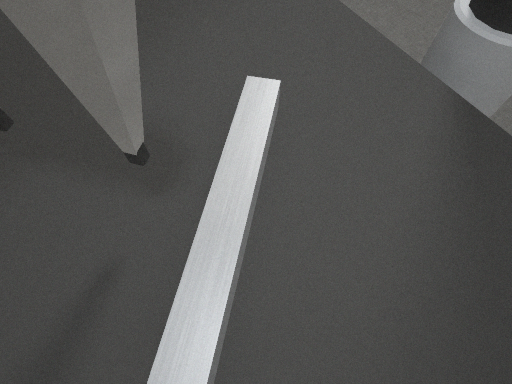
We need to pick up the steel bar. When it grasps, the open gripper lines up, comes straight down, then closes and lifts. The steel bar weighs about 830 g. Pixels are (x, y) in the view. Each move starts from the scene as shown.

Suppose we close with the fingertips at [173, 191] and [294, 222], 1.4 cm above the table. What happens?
It's held firmly, and lifts cleanly.

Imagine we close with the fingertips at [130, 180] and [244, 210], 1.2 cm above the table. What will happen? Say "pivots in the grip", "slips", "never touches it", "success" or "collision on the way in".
collision on the way in

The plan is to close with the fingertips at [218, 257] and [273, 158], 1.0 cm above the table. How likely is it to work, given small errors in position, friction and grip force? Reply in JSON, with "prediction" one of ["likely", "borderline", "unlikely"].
{"prediction": "unlikely"}

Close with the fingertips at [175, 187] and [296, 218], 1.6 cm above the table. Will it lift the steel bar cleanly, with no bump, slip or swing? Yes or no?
Yes

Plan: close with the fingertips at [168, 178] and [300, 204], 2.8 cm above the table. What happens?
The fingers miss it, and close on air.

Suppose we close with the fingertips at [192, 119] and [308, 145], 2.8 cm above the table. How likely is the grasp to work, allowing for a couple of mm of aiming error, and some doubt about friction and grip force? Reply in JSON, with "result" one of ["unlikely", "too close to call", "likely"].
{"result": "unlikely"}
